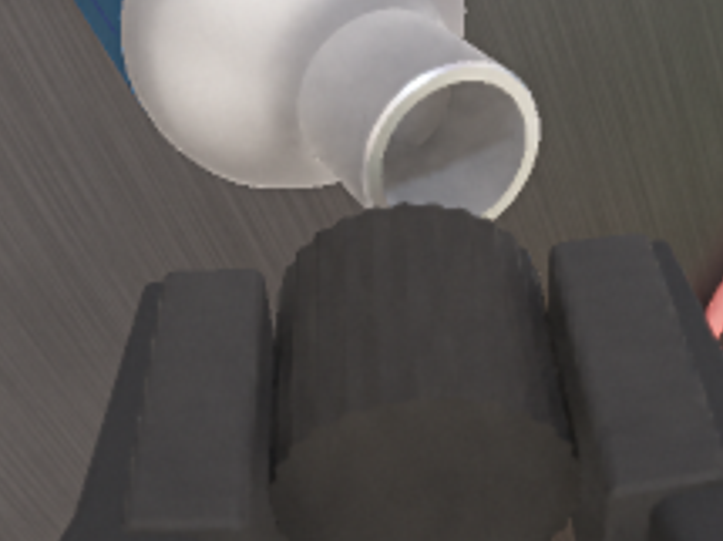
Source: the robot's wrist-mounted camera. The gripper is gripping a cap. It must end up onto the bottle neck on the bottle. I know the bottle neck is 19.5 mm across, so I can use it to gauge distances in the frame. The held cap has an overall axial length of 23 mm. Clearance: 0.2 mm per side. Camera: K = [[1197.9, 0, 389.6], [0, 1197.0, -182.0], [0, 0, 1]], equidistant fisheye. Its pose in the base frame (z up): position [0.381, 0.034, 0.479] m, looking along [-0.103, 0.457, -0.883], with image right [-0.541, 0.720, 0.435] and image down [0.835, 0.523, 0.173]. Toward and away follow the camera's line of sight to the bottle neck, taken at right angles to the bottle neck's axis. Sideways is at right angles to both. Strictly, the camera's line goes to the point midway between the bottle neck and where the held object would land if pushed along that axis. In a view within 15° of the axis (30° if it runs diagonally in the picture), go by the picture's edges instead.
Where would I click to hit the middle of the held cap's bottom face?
(409, 305)

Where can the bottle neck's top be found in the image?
(456, 156)

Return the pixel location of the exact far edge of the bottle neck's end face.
(507, 210)

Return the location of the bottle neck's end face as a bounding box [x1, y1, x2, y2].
[364, 63, 541, 245]

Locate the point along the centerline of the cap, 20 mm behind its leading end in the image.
(424, 470)

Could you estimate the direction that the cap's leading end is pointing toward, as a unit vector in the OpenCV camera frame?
[-0.04, -0.32, 0.95]

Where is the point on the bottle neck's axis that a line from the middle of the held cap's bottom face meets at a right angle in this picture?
(501, 194)

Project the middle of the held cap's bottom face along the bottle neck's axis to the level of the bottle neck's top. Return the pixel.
(369, 261)

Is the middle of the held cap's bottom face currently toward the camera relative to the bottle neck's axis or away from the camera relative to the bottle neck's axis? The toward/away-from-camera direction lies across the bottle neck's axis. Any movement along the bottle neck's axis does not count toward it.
away

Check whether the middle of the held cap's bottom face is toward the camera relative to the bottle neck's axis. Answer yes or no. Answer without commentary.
no

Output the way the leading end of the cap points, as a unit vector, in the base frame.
[-0.34, 0.24, -0.91]

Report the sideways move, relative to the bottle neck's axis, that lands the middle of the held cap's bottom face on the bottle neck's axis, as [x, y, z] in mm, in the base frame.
[-13.0, 1.7, 0.0]

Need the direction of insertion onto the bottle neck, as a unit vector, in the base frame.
[0.00, 0.00, -1.00]

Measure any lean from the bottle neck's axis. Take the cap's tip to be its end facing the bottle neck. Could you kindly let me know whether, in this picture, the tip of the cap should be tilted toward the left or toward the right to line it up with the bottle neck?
The tip should be tilted toward the left.

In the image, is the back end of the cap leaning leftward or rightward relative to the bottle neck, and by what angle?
Leftward, 22.8°

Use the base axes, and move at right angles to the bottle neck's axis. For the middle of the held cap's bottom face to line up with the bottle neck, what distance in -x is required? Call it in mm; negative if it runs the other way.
13.0

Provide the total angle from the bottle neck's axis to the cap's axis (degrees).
24.4°
